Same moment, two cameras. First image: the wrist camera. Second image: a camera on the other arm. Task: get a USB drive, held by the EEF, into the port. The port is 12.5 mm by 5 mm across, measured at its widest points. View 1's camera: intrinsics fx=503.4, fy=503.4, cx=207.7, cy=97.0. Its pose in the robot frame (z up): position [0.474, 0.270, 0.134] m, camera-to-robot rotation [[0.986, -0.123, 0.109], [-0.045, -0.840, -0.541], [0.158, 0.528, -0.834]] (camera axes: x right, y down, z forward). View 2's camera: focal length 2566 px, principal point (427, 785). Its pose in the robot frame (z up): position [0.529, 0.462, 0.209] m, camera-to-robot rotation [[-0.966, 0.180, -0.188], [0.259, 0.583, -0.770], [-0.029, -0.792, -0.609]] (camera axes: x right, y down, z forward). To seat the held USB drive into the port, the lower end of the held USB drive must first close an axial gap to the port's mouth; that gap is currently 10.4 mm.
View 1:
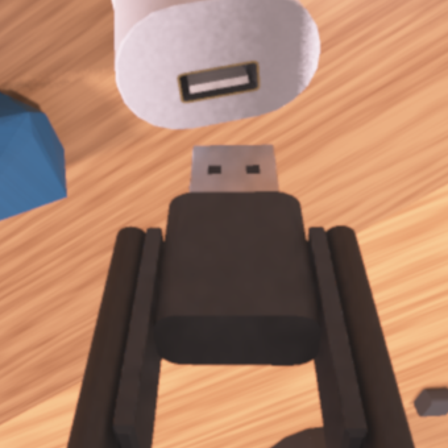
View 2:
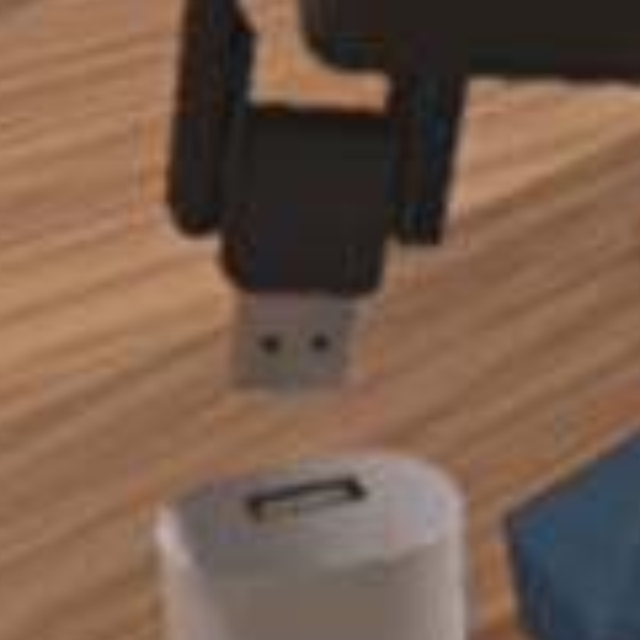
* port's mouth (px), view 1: (219, 82)
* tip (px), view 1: (233, 155)
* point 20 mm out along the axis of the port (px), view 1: (247, 161)
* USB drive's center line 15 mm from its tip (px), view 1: (234, 232)
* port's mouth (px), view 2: (304, 497)
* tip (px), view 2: (284, 383)
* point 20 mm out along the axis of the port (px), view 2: (293, 330)
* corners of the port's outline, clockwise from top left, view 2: (242, 497), (353, 475), (367, 497), (255, 520)
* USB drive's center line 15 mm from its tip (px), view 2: (302, 252)
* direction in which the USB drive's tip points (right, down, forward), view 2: [-0.15, 0.82, 0.56]
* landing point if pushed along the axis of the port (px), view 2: (290, 467)
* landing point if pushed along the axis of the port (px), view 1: (221, 117)

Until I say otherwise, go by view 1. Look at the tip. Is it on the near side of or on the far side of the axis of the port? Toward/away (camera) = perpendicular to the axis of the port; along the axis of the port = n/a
far side

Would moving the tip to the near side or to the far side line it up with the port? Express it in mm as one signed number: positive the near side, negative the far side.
6.6

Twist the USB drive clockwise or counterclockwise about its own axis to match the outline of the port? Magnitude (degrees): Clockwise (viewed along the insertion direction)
counterclockwise, 4°

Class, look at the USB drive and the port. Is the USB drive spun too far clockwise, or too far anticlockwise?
clockwise

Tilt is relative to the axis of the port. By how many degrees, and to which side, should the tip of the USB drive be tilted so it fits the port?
11° to the left

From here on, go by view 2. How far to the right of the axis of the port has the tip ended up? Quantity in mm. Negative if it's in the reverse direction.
-1.3
